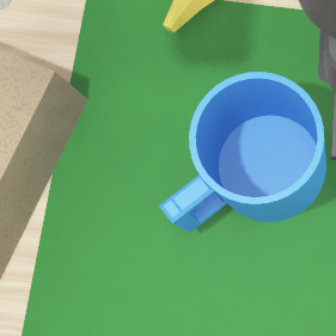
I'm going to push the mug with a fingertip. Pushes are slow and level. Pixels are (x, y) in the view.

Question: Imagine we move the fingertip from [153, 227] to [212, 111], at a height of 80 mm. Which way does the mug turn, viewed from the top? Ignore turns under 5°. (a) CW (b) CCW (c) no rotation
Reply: a

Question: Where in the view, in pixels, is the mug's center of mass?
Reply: [256, 161]

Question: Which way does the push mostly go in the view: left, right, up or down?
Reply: up
